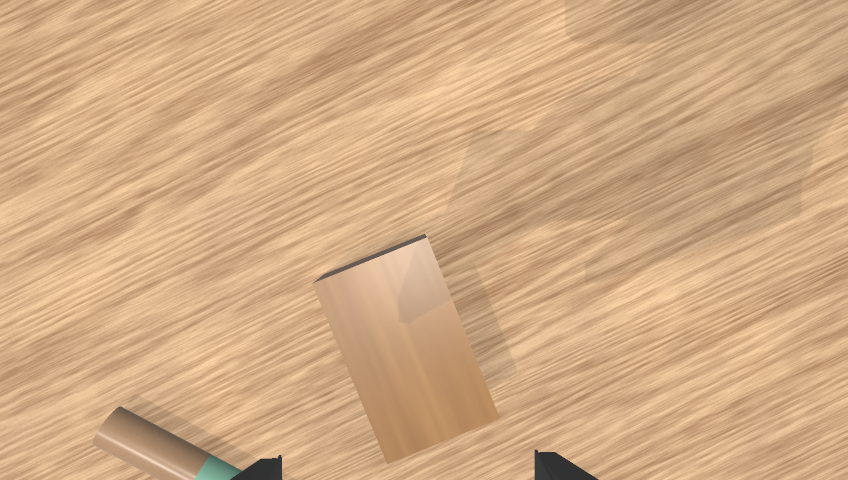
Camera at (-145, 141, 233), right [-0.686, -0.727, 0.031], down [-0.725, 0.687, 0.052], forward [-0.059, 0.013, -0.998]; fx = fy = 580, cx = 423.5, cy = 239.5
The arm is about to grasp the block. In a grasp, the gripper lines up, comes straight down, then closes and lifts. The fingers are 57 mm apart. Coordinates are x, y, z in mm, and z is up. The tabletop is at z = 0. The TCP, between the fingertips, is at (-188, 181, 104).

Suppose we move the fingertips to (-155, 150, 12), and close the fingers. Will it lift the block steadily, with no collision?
No

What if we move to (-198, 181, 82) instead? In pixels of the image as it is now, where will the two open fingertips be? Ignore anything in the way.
(327, 462) and (542, 457)

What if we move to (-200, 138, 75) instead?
(448, 350) and (653, 347)

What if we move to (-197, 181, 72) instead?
(329, 443) and (530, 439)

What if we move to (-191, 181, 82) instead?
(307, 443) and (523, 438)
